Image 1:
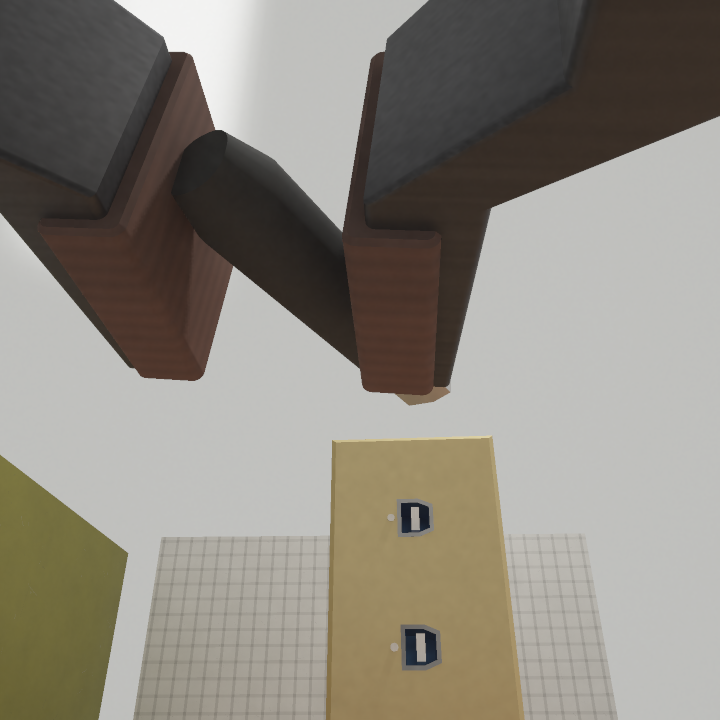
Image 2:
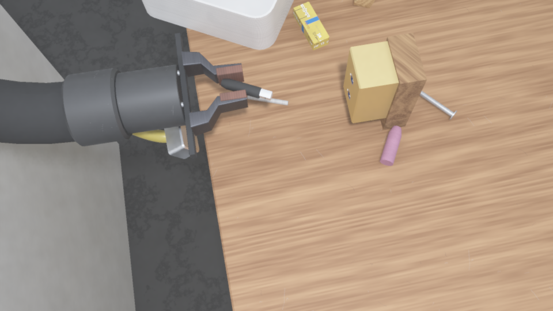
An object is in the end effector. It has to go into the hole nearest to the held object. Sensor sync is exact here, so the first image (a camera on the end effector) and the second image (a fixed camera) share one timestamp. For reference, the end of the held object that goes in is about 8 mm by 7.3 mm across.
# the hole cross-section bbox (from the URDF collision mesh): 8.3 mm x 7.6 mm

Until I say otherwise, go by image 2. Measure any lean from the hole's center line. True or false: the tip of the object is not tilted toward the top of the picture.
True
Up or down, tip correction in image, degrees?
Up 24°
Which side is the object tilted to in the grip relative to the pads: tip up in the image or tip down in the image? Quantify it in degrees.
27 degrees down
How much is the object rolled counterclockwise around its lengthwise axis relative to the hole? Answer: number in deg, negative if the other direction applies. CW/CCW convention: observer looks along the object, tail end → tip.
-6
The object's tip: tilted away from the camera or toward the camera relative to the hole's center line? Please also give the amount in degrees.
14 degrees toward
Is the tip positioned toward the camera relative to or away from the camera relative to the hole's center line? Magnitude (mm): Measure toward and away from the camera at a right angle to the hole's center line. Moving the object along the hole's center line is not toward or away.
2 mm away
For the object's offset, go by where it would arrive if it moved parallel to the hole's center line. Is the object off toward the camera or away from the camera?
away from the camera
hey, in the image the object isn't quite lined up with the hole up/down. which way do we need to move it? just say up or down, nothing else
up
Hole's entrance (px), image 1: (415, 517)
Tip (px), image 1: (431, 380)
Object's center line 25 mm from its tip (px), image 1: (348, 303)
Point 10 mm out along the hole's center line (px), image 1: (415, 505)
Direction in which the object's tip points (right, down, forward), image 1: [0.52, 0.44, 0.73]
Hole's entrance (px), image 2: (352, 80)
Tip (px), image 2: (271, 96)
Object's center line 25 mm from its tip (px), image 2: (248, 89)
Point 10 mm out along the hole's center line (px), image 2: (342, 81)
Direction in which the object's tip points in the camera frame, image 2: [0.95, 0.29, -0.15]
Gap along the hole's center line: 83 mm
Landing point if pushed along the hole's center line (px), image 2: (352, 83)
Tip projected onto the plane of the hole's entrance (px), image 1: (423, 528)
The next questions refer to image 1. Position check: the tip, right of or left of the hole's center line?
Right
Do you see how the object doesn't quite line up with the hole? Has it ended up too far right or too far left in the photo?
It's ended up too far right.
